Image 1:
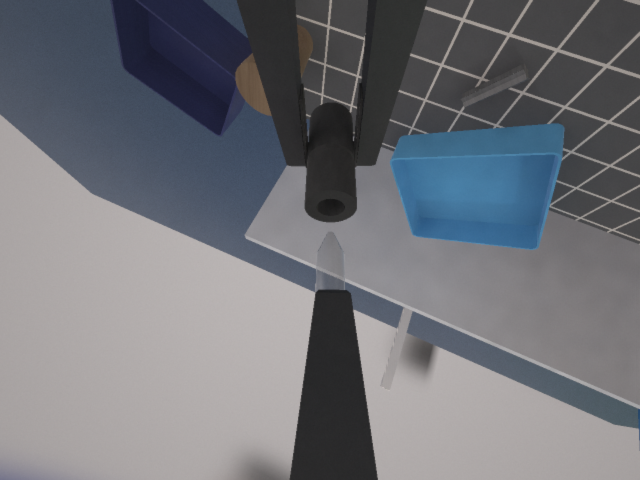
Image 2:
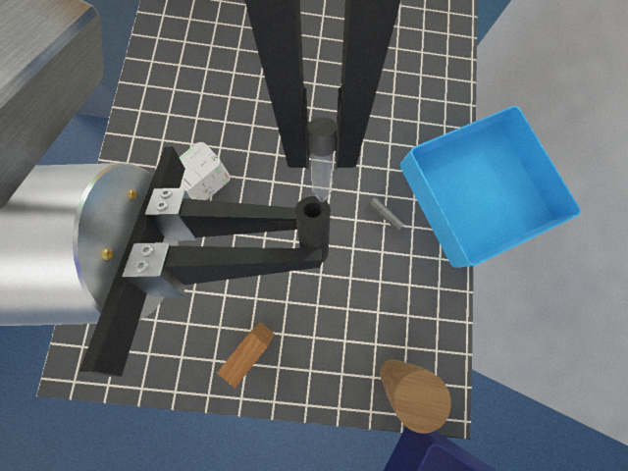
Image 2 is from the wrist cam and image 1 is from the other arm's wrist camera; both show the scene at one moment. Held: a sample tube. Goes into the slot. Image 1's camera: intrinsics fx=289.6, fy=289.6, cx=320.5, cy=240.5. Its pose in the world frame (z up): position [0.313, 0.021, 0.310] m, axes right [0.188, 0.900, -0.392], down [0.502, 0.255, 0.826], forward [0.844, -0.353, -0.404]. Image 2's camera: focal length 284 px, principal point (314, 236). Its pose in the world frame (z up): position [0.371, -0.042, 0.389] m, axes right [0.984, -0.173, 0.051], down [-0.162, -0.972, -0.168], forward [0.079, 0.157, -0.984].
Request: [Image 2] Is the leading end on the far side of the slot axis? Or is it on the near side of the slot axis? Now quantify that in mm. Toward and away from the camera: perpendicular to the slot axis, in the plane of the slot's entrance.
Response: 0.0 mm
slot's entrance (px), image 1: (330, 207)
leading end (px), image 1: (330, 233)
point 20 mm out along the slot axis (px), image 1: (330, 267)
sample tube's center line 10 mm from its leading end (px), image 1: (330, 262)
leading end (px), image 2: (321, 200)
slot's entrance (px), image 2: (312, 209)
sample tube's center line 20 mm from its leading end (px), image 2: (322, 166)
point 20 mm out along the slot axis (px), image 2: (311, 179)
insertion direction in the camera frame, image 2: [0.02, 0.53, 0.85]
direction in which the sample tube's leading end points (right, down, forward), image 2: [0.02, 0.53, 0.85]
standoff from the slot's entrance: 6.6 mm
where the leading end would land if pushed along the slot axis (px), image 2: (321, 209)
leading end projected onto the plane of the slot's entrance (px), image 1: (330, 215)
